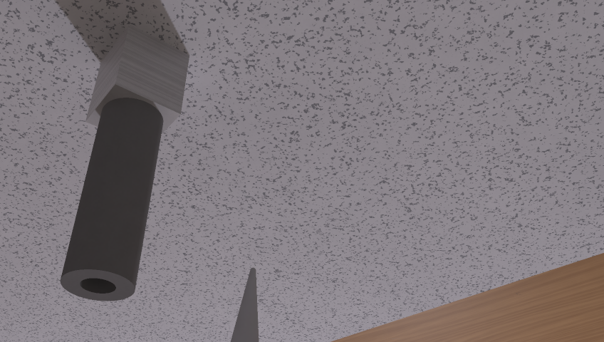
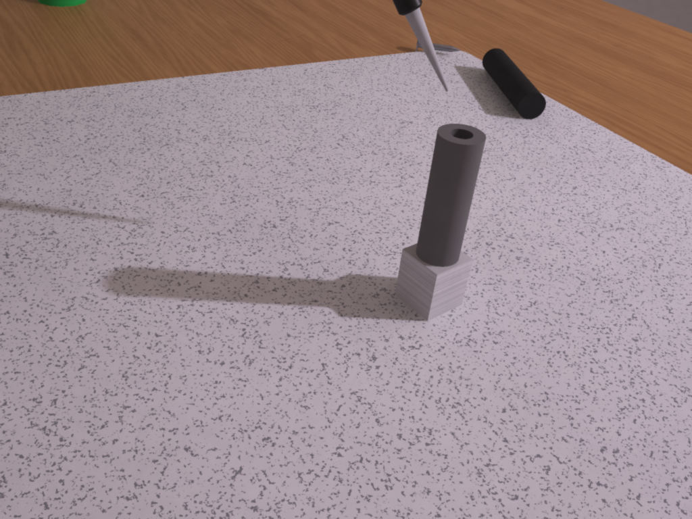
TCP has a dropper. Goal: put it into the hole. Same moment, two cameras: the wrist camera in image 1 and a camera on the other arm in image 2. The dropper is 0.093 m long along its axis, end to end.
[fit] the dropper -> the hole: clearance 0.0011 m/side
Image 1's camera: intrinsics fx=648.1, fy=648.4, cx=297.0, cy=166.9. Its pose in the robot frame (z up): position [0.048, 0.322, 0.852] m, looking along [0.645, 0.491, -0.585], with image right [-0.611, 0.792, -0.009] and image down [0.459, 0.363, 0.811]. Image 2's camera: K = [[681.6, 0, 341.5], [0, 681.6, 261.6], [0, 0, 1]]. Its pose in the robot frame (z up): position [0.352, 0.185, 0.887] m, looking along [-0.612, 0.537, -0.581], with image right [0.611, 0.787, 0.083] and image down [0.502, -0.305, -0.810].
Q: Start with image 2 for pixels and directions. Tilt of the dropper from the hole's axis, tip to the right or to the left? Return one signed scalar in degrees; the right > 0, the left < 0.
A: 33.4
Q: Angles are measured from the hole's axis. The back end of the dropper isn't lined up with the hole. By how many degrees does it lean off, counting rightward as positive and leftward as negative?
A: -33.4°
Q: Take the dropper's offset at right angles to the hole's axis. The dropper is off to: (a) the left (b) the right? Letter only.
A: a
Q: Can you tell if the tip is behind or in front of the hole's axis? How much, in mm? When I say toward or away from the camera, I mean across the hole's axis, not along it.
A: 40.4 mm behind
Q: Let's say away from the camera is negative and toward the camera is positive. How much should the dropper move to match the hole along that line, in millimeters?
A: +40.4 mm
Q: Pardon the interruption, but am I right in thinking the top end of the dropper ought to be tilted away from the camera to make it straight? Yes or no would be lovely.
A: No
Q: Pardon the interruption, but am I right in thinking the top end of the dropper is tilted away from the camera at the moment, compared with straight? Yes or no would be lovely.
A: Yes
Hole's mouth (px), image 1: [98, 286]
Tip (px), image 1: [253, 270]
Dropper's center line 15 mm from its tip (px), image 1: [249, 304]
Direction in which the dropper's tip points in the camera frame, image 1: [-0.01, -0.35, 0.94]
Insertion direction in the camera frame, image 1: [0.01, -0.81, 0.59]
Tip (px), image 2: [447, 91]
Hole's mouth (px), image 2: [461, 133]
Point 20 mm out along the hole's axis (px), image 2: [472, 82]
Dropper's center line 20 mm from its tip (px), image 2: [428, 47]
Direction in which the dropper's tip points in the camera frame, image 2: [0.46, 0.80, 0.39]
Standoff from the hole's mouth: 0.5 mm
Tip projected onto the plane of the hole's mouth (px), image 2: [447, 92]
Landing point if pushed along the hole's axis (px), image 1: [253, 268]
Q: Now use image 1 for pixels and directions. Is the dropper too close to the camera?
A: Yes.
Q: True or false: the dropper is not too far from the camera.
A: True
